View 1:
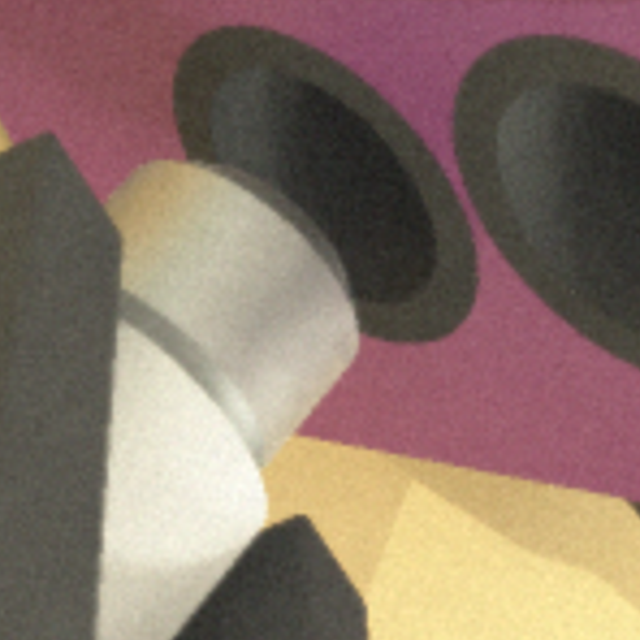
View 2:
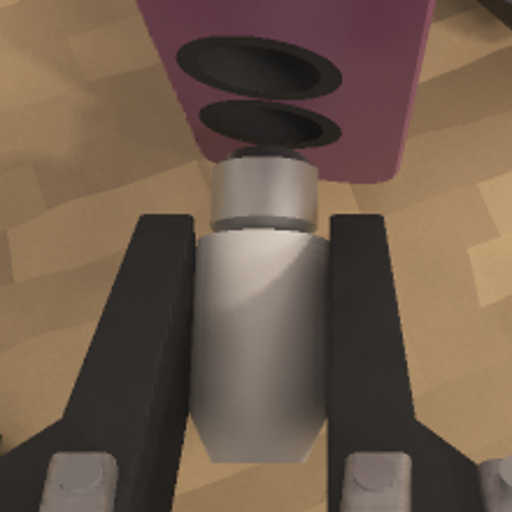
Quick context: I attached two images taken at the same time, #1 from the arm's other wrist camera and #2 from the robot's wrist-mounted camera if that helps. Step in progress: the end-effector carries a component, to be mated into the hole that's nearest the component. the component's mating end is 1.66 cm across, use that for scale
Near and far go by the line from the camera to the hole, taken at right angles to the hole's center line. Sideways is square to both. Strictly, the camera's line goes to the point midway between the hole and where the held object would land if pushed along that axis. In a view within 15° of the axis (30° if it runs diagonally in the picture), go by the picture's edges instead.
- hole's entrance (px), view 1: x=320, y=187
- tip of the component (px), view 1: x=265, y=239
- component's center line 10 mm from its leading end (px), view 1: x=161, y=359
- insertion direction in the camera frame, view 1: [0.64, -0.54, 0.55]
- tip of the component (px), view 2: x=265, y=156
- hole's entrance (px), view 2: x=270, y=125
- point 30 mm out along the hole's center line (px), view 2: x=243, y=314
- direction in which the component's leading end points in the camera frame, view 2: [0.00, -0.94, 0.33]
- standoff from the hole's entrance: 5 mm
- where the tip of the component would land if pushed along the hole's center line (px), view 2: x=270, y=125
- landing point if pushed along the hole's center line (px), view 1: x=320, y=187

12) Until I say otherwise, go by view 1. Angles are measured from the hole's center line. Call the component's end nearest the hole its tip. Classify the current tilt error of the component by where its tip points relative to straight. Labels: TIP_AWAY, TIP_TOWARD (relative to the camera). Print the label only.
TIP_TOWARD

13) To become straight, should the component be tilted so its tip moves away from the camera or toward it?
It should be tilted so its tip moves away from the camera.

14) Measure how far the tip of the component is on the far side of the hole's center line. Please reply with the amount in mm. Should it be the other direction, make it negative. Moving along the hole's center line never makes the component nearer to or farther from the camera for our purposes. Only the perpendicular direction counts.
0

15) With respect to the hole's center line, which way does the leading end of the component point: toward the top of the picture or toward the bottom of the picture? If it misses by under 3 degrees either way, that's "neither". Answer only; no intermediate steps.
up

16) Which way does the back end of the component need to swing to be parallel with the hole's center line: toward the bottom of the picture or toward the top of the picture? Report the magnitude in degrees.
up, 5 degrees
